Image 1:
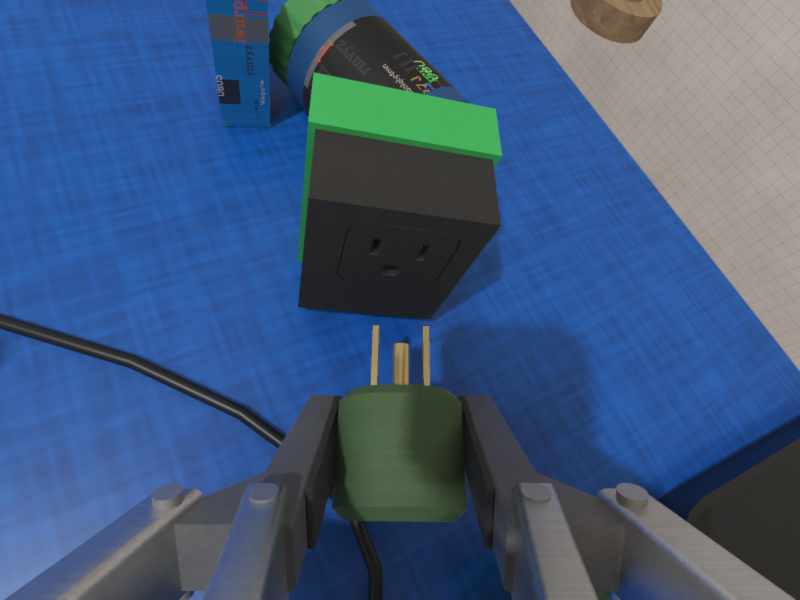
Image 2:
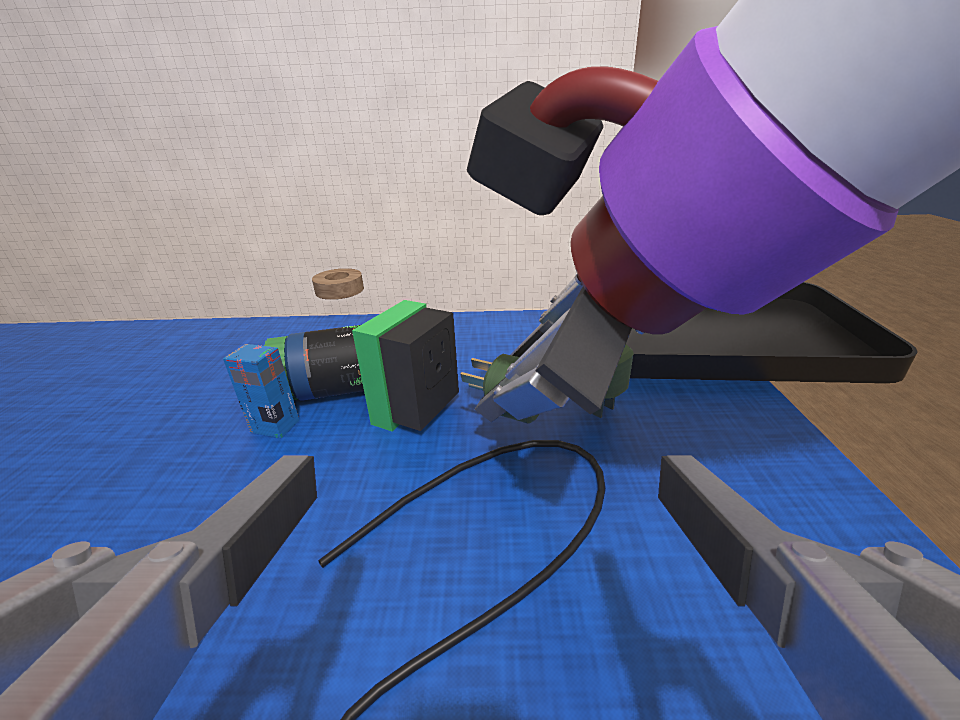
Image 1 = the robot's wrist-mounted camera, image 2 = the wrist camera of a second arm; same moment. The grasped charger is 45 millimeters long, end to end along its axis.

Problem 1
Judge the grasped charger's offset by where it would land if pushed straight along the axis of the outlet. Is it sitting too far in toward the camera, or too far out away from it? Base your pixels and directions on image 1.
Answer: Too far out away from it
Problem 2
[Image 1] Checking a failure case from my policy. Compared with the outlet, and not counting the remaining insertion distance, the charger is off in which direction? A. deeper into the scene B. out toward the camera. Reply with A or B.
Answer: A
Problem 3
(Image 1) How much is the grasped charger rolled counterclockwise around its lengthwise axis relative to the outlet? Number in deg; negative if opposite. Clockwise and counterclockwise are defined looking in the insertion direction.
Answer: 13.5
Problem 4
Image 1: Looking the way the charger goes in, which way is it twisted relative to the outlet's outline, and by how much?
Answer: Counterclockwise, 13.5°
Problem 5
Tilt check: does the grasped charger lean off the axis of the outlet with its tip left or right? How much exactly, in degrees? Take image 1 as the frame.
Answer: Right, 0.9°
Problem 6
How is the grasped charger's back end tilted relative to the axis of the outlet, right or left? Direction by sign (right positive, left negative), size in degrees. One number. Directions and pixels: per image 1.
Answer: -0.9
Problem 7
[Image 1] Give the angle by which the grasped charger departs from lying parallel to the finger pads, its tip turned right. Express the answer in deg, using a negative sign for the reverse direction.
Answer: 0.5
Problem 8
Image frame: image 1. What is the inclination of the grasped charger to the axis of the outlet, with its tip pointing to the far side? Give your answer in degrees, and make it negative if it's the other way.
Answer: 0.3
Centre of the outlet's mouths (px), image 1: [395, 260]
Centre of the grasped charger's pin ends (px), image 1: [400, 336]
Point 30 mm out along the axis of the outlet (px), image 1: [395, 368]
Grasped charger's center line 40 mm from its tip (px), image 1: [399, 497]
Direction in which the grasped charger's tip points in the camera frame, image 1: [0.01, -0.90, 0.44]
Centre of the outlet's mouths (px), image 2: [437, 358]
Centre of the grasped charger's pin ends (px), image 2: [468, 375]
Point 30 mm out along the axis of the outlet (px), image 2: [482, 369]
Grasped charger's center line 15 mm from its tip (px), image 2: [490, 381]
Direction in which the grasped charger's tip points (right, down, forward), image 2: [-0.88, -0.21, 0.42]
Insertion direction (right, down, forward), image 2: [-0.89, -0.20, 0.40]
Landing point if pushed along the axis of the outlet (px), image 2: [442, 369]
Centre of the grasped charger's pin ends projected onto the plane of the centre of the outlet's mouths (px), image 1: [400, 277]
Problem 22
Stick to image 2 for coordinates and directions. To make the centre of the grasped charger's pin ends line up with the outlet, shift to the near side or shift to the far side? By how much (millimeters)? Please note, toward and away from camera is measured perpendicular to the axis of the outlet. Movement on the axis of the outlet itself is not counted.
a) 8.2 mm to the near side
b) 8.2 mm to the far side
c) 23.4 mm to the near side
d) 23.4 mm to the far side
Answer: a
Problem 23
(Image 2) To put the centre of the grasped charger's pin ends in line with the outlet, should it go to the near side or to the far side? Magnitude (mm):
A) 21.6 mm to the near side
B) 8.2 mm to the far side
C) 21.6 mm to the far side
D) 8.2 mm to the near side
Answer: D
